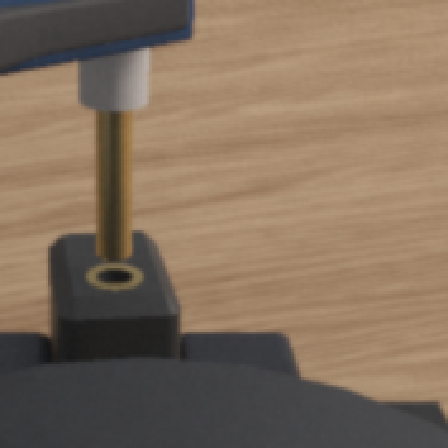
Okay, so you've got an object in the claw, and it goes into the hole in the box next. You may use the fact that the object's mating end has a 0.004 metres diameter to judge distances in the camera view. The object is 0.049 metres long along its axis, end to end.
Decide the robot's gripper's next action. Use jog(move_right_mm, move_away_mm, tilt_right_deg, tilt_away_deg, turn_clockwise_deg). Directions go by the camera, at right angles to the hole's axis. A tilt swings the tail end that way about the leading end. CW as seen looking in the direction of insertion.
jog(0.1, 0.1, 0, 0, 0)

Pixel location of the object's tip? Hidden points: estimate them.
(113, 256)

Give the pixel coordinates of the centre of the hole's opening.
(114, 276)

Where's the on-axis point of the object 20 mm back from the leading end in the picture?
(113, 83)

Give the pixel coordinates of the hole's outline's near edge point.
(114, 285)

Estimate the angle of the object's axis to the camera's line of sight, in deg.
65°

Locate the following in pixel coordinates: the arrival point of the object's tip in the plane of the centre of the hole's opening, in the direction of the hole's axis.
(113, 276)

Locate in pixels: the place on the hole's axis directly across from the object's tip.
(114, 256)
